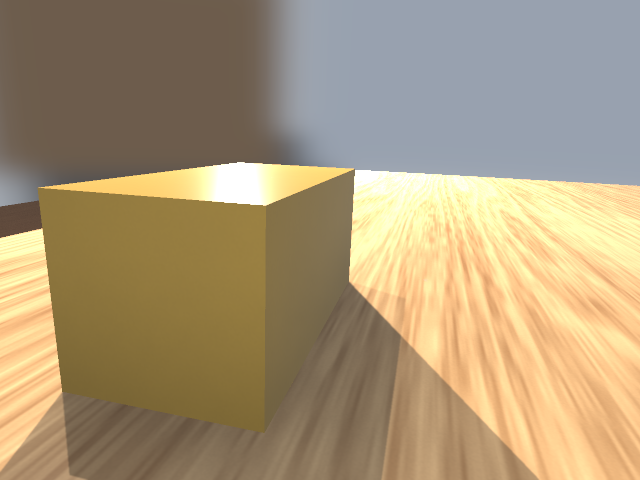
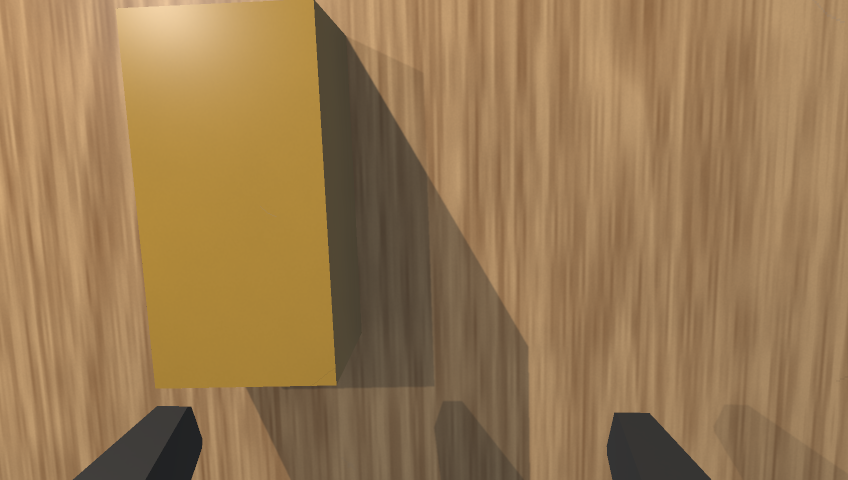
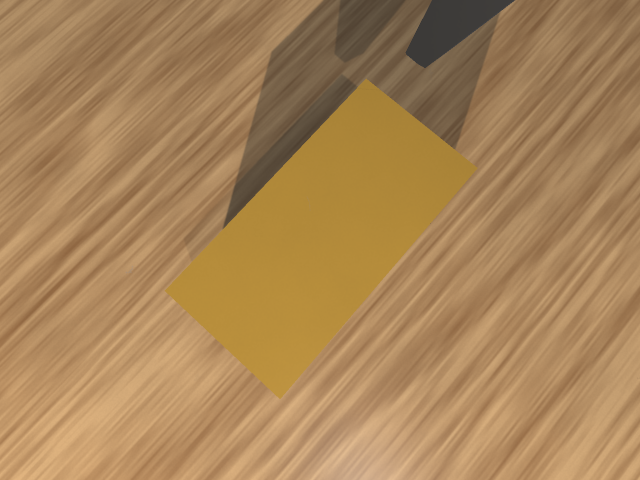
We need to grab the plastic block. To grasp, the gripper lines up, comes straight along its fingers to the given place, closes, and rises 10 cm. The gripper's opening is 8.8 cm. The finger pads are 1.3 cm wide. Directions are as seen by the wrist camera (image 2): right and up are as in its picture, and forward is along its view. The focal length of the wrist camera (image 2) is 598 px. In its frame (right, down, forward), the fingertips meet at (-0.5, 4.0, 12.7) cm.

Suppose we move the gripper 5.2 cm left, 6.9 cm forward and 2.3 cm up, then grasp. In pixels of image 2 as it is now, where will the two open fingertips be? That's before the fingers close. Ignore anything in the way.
(117, 289) and (383, 290)

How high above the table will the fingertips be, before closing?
3.6 cm

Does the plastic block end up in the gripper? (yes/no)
yes

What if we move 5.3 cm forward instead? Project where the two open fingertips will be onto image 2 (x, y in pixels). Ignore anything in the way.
(263, 369) and (555, 373)

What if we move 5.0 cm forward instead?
(260, 371) and (556, 375)

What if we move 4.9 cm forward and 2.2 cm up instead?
(259, 297) and (557, 298)

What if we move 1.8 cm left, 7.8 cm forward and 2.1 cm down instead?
(231, 416) and (487, 419)
